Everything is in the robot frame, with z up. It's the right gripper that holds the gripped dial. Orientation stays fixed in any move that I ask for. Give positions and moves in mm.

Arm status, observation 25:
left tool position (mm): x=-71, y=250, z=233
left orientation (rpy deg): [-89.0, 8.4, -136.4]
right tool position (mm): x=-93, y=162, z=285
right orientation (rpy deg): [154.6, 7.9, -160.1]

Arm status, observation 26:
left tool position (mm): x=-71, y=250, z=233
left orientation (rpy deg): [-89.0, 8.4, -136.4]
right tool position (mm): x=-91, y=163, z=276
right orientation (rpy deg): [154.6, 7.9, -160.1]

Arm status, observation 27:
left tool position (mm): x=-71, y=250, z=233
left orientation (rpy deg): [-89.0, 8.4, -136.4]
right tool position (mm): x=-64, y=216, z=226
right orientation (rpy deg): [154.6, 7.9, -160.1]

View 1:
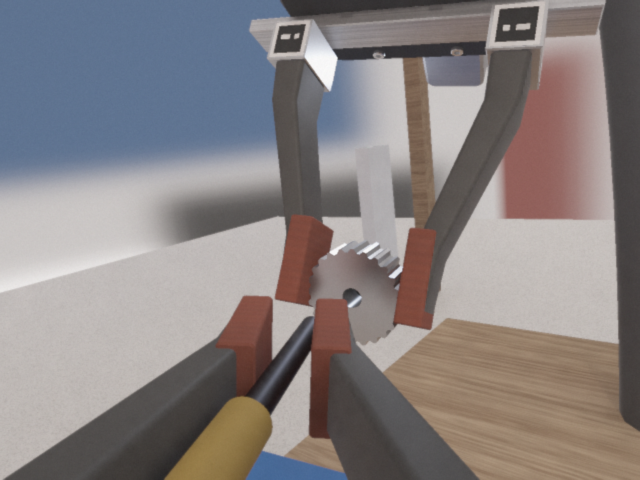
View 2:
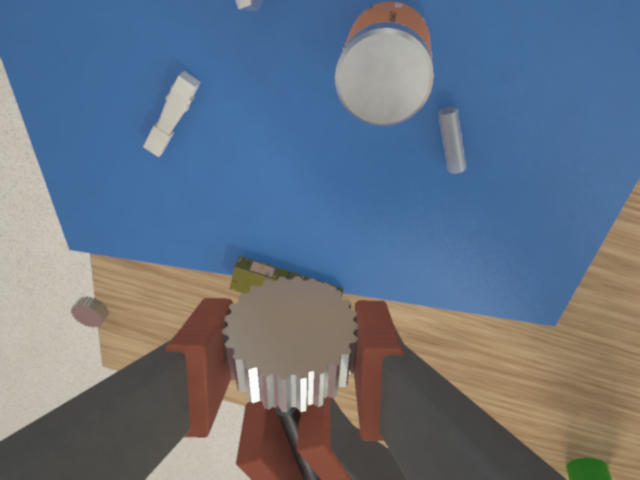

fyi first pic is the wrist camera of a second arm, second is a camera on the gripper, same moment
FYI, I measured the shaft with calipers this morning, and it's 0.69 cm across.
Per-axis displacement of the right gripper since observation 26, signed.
x=27, y=53, z=-50

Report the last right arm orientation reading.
[154.6, 7.9, -160.1]
